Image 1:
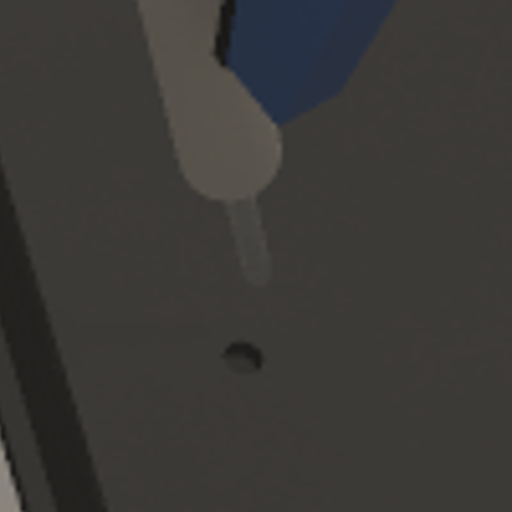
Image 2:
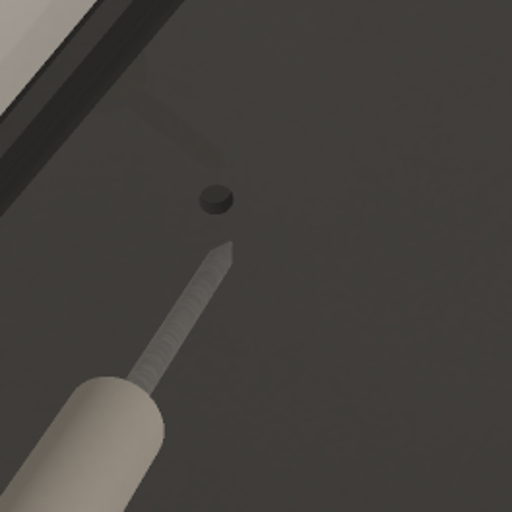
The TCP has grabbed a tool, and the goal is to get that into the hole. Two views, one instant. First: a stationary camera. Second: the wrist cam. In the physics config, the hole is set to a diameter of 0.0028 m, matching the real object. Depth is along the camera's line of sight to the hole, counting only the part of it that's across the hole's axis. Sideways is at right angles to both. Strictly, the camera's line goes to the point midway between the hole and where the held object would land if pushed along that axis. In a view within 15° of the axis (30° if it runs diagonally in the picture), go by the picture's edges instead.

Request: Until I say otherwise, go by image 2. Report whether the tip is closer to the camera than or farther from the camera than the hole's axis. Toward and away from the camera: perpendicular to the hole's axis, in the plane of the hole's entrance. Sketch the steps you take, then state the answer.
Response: Image 2: tip at (230, 242), hole at (216, 199)
Image 1: tip at (260, 285), hole at (243, 358)
Let g be the gap along the axis, d the offset away from image 2's camera, and s the offset to the right in image 2
s ≈ 0.7 mm
In image 2 it looks 3.4 mm out along the axis: 0.52 g + 0.85 d = 3.4
In image 1 it looks 5.2 mm out along the axis: 0.57 g - 0.17 d + 0.8 s = 5.2
Solving: g = 7.9 mm, d = -0.8 mm
So: Closer
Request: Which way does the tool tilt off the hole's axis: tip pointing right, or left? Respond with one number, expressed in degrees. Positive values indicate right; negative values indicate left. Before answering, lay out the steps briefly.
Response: Tip at (230, 242)
30 mm back along its center line: (91, 460)
If it were straight, that would be at (265, 505)
The difference has a component of 167.3 px left
At about 16.18 px/mm, that's 167.3 / 16.18 = 10.3 mm
Its tail end leans asin(10.3 / 30) = 20° that way, so its tip points right
So: 20
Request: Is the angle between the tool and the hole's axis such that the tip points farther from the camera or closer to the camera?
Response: Farther
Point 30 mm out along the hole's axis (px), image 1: (338, 120)
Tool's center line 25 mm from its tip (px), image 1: (231, 158)
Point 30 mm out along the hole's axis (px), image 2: (245, 437)
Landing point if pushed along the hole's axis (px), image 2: (223, 189)
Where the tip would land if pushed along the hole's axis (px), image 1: (237, 345)
